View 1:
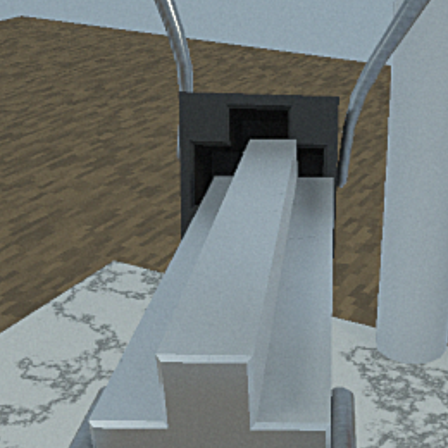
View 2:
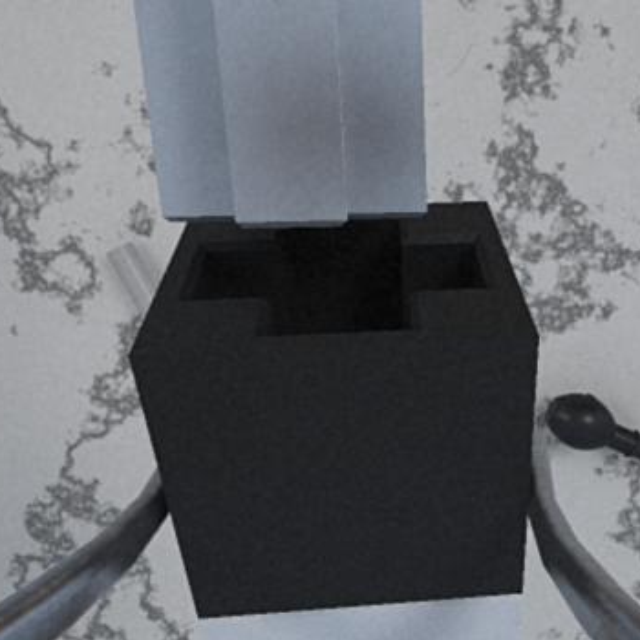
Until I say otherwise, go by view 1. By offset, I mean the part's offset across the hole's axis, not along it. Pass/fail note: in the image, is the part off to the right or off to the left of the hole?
Off to the right
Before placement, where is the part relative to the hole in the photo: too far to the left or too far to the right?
It's too far to the right.
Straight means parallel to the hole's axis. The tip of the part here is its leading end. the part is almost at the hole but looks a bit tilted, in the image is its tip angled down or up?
its tip is angled up.
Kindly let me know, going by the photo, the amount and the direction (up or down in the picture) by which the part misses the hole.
Down, 5.8 mm
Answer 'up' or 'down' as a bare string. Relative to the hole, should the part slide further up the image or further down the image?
up
